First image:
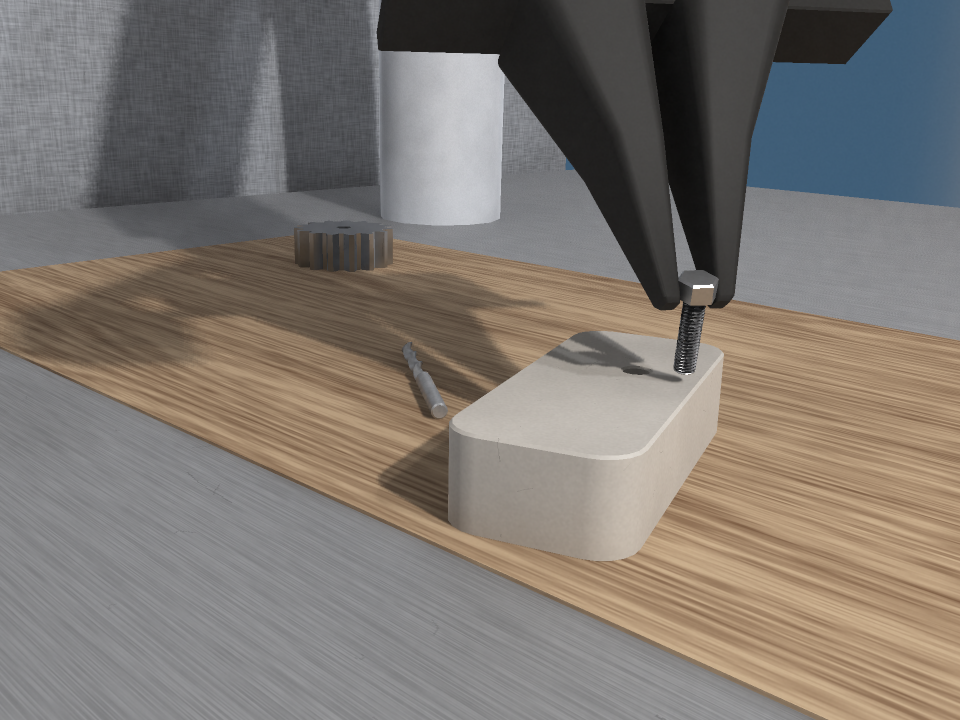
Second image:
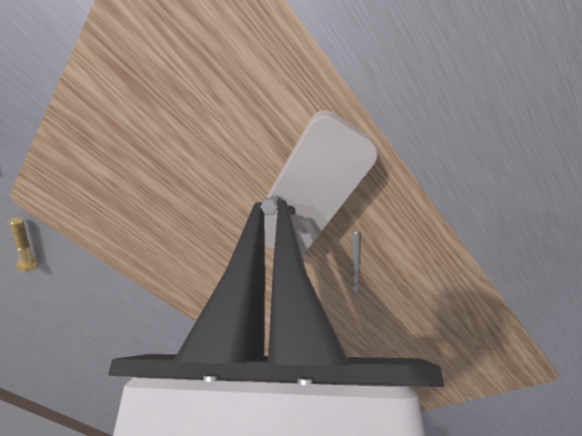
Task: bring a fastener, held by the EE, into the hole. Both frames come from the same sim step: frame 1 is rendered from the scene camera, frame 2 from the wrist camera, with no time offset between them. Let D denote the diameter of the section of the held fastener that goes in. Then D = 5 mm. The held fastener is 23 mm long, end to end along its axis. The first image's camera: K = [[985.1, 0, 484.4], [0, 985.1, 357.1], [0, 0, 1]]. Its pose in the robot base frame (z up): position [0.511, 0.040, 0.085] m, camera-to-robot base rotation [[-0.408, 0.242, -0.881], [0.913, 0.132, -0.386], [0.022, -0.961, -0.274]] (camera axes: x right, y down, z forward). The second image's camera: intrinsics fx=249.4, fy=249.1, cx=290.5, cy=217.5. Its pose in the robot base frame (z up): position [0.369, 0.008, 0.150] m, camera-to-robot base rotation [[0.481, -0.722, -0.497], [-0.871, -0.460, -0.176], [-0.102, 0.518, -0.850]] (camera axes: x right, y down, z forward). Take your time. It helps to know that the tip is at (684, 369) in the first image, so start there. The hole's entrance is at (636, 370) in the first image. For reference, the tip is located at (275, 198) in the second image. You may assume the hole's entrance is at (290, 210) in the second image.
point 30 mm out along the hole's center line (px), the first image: (645, 240)
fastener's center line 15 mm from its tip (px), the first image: (693, 309)
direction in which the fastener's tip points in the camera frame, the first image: [-0.03, 0.85, 0.52]
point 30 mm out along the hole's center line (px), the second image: (284, 240)
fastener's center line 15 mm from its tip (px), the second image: (271, 203)
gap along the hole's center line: 3 mm
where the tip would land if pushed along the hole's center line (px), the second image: (276, 195)
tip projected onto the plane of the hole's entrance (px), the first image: (683, 382)
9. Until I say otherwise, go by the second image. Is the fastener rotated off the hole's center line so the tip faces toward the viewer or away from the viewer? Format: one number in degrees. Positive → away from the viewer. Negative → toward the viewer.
15
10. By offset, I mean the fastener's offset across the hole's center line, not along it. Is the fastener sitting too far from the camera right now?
No
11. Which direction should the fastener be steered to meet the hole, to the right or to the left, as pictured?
It should be steered to the right.
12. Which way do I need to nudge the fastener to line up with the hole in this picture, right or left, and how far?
Right, 10 mm
